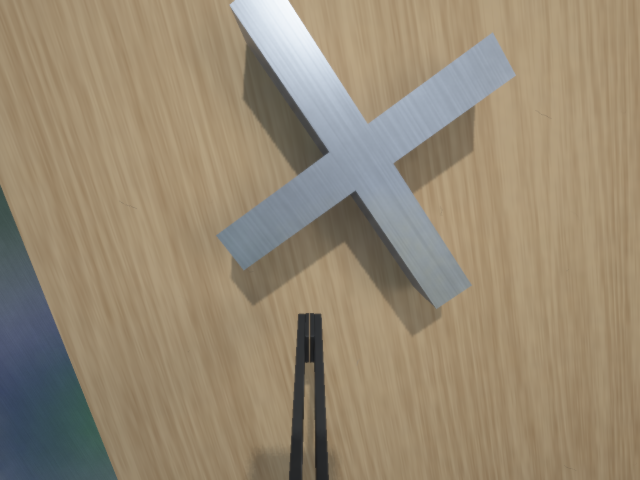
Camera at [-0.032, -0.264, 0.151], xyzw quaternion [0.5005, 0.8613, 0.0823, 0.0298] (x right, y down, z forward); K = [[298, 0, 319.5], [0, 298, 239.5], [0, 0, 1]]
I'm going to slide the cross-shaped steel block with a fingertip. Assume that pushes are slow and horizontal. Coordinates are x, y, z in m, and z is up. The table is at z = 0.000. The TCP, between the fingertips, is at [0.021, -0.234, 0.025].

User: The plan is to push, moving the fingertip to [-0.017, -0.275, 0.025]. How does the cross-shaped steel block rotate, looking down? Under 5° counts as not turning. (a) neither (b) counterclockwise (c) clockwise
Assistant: c

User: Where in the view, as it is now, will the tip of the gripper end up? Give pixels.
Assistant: [268, 205]

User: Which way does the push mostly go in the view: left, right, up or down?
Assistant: up

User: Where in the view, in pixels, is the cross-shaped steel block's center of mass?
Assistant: [356, 161]

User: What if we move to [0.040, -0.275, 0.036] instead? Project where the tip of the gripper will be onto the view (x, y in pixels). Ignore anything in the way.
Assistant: [199, 328]
